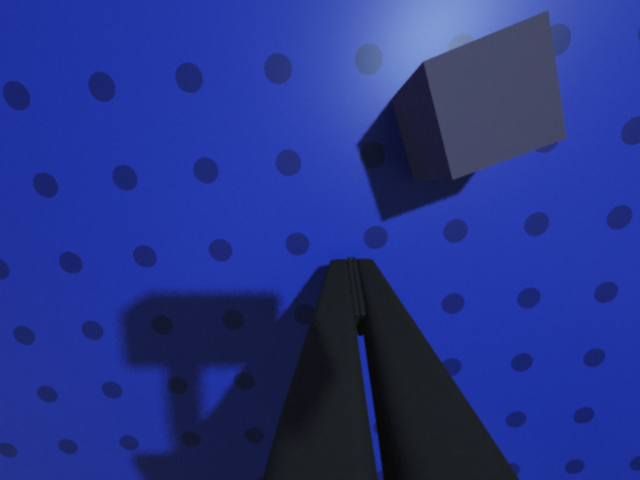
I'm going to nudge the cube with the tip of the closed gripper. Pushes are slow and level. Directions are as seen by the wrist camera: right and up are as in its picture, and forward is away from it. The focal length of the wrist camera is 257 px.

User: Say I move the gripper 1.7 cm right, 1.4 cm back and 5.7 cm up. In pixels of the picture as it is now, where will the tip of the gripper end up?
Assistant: (407, 96)

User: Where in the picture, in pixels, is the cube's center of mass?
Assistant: (464, 115)

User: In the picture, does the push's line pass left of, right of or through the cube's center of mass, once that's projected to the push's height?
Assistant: Left of it

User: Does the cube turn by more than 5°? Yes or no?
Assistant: Yes
